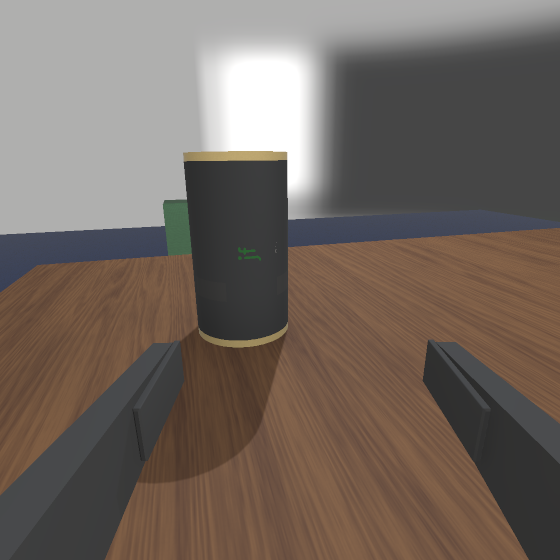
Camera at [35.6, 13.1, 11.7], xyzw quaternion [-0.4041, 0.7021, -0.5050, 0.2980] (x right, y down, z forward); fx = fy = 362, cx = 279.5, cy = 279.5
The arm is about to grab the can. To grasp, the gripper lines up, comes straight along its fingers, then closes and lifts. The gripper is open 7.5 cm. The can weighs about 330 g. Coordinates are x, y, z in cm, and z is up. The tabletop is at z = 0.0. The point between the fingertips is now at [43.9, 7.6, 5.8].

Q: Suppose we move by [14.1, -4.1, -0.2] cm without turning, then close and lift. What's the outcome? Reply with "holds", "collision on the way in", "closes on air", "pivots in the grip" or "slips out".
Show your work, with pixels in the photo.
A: Open fingertips: [186, 254] and [295, 254]
Their height above the table: 5.6 cm
Way in: clear.
The fingers overlap it by 2.9 cm from their tips.
Width at the pads: 6.4 cm
Once gripped, the pads press on it about 5° from head-on.
Weight: about 330 g
Center of mass: [240, 245]
The pads can hold that.
Answer: holds

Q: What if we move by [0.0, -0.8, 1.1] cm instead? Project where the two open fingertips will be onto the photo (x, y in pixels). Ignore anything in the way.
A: [204, 323] and [446, 322]

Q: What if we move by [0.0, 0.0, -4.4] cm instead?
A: [194, 472] and [410, 472]
